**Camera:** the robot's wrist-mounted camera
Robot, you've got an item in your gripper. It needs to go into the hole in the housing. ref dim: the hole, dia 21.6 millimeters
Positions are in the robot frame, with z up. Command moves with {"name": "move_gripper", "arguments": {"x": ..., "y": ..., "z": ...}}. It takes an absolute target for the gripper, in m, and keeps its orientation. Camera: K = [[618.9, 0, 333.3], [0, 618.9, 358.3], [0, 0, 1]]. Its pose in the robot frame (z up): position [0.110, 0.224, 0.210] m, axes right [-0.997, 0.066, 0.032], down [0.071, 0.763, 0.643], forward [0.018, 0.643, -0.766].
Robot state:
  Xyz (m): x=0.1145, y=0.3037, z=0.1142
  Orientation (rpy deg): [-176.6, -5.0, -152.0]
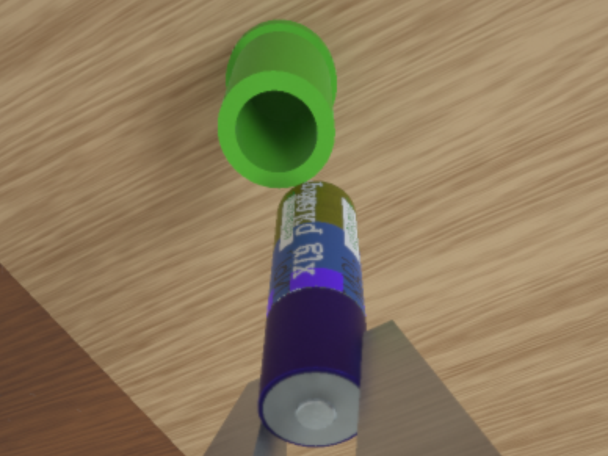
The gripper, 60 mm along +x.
{"name": "move_gripper", "arguments": {"x": 0.1745, "y": 0.3037, "z": 0.1142}}

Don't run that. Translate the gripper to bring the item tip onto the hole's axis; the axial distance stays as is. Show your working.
Now at x=0.1145, y=0.3037, z=0.1142
Move by x=0.0089, y=-0.0180, z=0.0000
x: 0.1145 + 0.0089 = 0.1234
y: 0.3037 - 0.0180 = 0.2857
z: 0.1142 + 0.0000 = 0.1142
=> {"name": "move_gripper", "arguments": {"x": 0.1234, "y": 0.2857, "z": 0.1142}}
